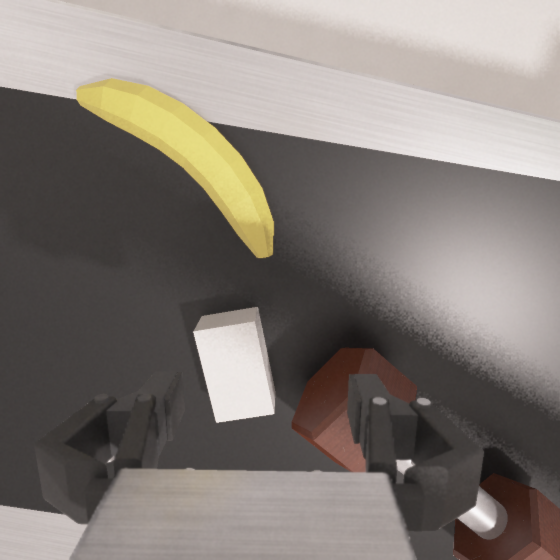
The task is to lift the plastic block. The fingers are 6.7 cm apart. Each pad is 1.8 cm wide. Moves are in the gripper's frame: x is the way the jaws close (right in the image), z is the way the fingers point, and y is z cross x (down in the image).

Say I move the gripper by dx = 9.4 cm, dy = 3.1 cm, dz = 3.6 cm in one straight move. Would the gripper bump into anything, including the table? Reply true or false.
false

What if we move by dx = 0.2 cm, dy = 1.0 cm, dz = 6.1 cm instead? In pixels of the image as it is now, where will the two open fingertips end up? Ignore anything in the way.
[213, 351] and [336, 352]

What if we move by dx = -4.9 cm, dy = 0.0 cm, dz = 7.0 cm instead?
[126, 326] and [244, 327]

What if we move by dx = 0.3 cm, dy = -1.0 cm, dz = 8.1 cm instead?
[220, 303] and [336, 304]

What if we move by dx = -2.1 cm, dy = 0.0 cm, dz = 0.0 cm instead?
[134, 390] and [297, 392]

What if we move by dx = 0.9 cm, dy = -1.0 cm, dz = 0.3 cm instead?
[206, 366] and [370, 368]

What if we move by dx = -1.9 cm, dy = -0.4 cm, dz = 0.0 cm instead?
[136, 382] and [301, 384]

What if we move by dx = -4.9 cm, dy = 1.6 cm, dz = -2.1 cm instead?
[43, 455] and [221, 458]

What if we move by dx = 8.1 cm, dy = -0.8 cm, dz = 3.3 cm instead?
[369, 343] and [512, 344]
